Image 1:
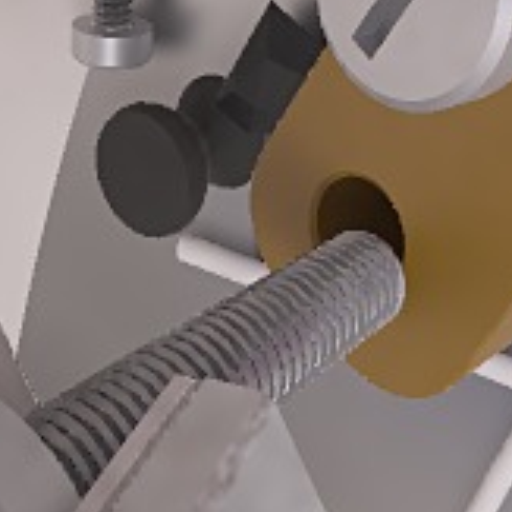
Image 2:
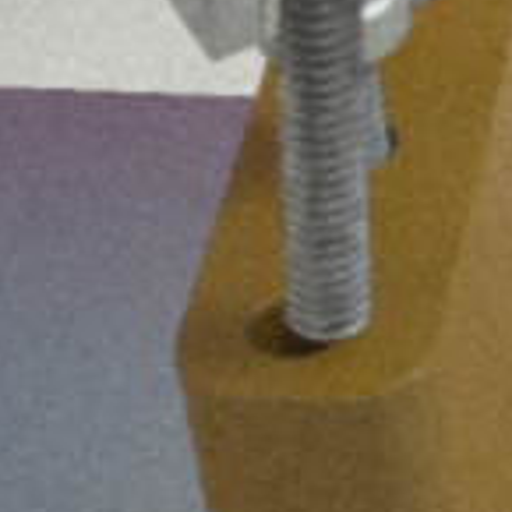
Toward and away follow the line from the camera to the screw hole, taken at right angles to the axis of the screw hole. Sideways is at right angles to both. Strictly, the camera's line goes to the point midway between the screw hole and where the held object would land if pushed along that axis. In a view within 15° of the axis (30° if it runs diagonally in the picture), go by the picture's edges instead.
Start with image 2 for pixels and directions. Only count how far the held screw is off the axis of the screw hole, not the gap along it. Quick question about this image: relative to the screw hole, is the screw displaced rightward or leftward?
It's displaced rightward.
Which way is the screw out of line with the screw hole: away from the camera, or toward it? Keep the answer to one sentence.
It is out of line toward the camera.
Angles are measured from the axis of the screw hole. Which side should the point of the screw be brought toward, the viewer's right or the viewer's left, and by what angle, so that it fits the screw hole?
The viewer's right, 6.0°
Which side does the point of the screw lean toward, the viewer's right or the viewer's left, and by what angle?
The viewer's left, 6.0°
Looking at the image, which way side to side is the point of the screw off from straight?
Left
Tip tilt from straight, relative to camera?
2.4° toward the camera.
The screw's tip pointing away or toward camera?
toward
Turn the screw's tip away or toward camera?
away
